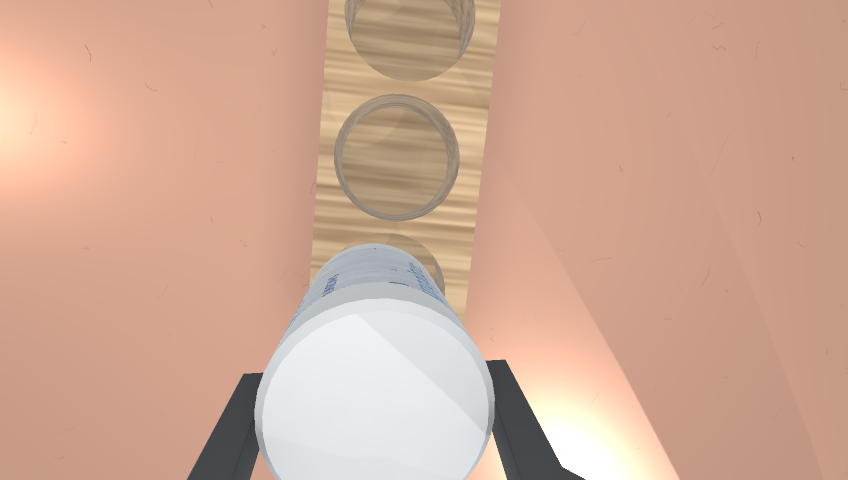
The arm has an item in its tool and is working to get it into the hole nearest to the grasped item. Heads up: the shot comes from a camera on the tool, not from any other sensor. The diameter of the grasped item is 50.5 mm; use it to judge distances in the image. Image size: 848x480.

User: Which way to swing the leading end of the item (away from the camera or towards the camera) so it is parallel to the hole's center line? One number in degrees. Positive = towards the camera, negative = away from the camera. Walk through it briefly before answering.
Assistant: If it were straight, the item would be seen about 17° from end-on
It's seen about 17° from end-on
Its rear end leans 17 - 17 = 0°
=> 0
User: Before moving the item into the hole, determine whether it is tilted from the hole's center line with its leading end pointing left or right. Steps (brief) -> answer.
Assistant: Leading end at (373, 306)
50 mm back along its center line: (375, 360)
If it were straight, that would be at (369, 360)
The difference has a component of 6.7 px right
At about 3.67 px/mm, that's 6.7 / 3.67 = 1.8 mm
Its rear end leans asin(1.8 / 50) = 2° that way, so its leading end points left
=> Left
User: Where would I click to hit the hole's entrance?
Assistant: (385, 292)
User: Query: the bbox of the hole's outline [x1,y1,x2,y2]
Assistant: [324, 232, 445, 350]
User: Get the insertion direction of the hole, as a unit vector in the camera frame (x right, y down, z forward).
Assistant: [-0.07, -0.13, 0.99]
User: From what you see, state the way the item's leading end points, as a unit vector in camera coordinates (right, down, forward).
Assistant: [-0.11, -0.13, 0.99]
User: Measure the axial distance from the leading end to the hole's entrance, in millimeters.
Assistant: 20.6
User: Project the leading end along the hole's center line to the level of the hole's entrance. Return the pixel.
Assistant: (374, 292)
